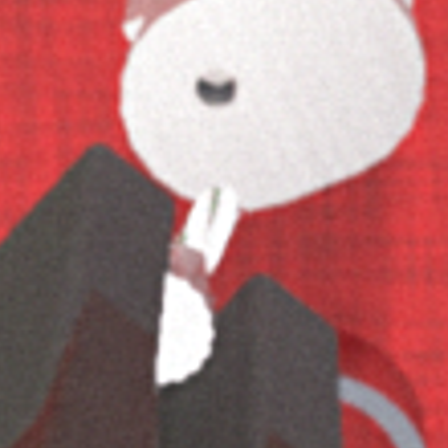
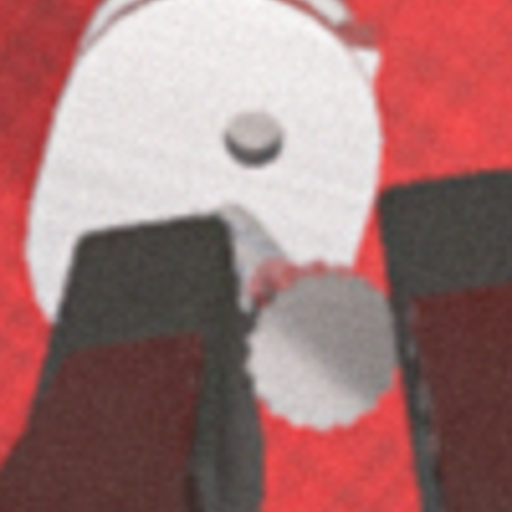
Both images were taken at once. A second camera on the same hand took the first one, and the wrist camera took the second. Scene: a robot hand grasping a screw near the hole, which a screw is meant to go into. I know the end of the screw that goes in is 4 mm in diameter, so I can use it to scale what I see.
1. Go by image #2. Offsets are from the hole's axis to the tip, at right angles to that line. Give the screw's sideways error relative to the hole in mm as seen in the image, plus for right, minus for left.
-1.6 mm

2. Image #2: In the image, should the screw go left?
No

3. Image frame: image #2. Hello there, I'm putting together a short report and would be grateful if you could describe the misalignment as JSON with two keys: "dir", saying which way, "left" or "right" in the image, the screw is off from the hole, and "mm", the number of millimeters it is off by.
{"dir": "left", "mm": 1.6}

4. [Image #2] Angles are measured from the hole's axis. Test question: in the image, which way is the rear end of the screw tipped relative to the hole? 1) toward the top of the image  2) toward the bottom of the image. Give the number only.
1

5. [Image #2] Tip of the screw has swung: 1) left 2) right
1

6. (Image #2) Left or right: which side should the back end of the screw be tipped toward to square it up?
Left
